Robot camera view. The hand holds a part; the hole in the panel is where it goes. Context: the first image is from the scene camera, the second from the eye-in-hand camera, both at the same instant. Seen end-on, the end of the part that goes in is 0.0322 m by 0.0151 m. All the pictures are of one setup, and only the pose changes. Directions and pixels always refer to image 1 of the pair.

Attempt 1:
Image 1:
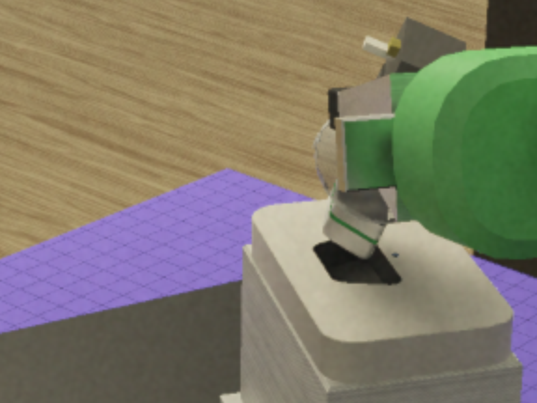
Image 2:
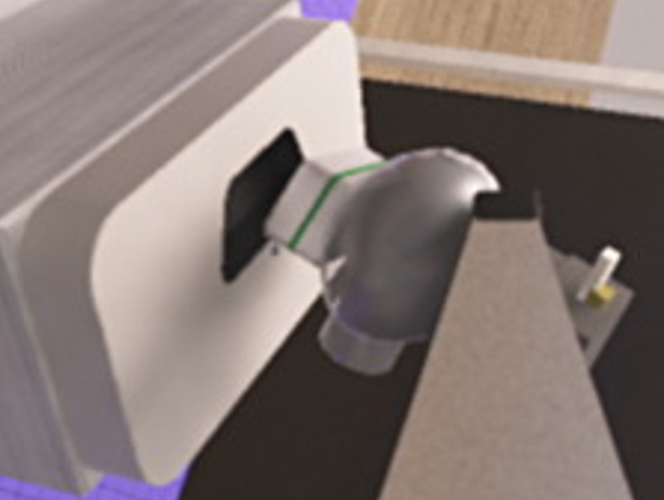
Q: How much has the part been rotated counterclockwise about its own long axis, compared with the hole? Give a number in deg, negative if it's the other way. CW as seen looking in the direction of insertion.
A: -20

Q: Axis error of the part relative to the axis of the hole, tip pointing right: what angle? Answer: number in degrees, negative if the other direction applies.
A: -21

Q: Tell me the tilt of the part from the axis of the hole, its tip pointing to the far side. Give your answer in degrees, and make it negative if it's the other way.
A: 5

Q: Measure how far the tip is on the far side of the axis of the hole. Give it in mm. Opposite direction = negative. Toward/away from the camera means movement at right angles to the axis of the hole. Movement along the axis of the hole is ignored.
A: 6.3

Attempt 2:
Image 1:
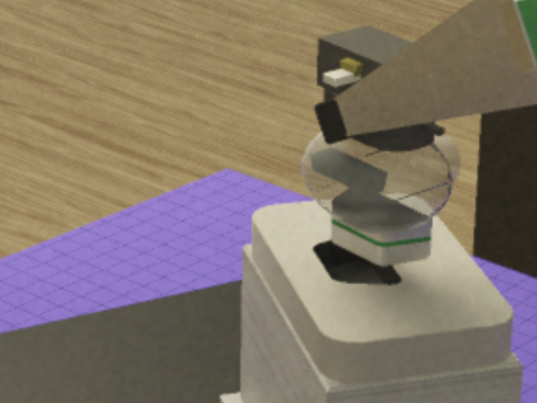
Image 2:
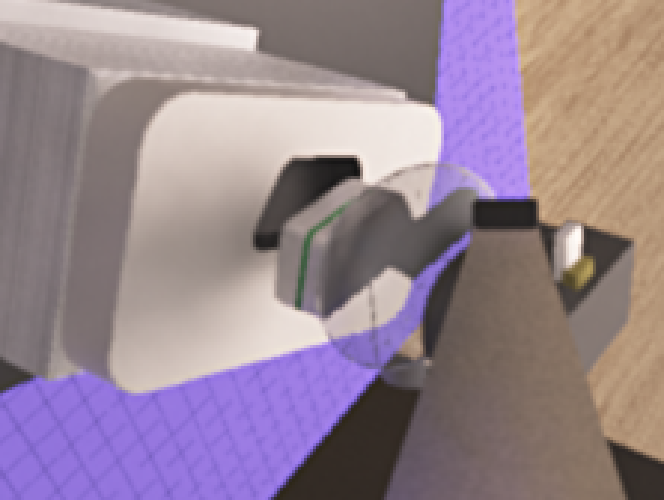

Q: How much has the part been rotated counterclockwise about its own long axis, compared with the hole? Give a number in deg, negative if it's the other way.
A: 25

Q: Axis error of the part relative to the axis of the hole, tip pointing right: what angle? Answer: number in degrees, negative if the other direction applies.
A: 0

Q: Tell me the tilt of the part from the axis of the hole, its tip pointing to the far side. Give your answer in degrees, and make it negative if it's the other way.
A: 0

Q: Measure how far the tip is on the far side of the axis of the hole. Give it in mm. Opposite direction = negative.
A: -3.3
